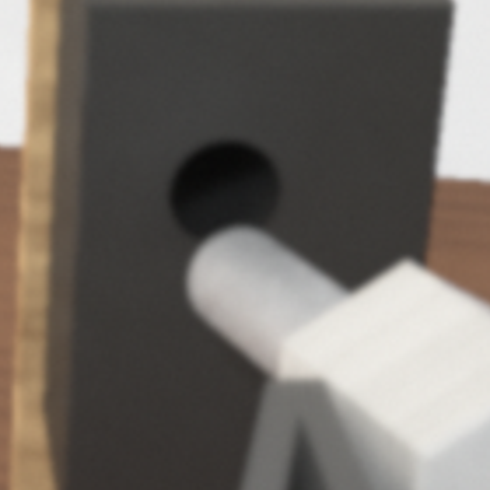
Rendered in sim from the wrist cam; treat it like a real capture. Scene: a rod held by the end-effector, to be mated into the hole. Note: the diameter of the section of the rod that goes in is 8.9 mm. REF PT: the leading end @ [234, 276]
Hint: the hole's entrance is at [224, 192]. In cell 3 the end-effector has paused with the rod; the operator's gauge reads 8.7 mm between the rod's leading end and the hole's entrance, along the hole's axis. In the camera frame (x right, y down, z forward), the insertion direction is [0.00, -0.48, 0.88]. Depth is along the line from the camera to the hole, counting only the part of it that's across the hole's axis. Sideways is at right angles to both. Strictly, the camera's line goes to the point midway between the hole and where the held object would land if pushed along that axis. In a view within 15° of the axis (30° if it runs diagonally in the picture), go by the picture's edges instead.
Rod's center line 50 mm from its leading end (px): [480, 467]
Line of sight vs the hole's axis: 22.9 deg
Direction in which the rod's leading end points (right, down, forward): [-0.21, -0.35, 0.91]
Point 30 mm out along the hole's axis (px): [273, 331]
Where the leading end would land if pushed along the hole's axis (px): [221, 238]
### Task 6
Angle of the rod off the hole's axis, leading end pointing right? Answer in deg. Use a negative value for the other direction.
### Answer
-13.9
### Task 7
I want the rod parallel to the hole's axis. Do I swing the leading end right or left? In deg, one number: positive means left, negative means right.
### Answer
-13.9
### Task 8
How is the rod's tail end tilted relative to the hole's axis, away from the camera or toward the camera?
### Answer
Toward
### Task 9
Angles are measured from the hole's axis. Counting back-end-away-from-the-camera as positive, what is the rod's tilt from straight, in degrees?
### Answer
-2.5 degrees
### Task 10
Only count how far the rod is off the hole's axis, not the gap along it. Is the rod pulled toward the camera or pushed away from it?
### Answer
pushed
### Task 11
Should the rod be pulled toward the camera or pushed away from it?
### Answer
pulled
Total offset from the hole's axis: 4.4 mm
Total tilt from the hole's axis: 14.1 deg
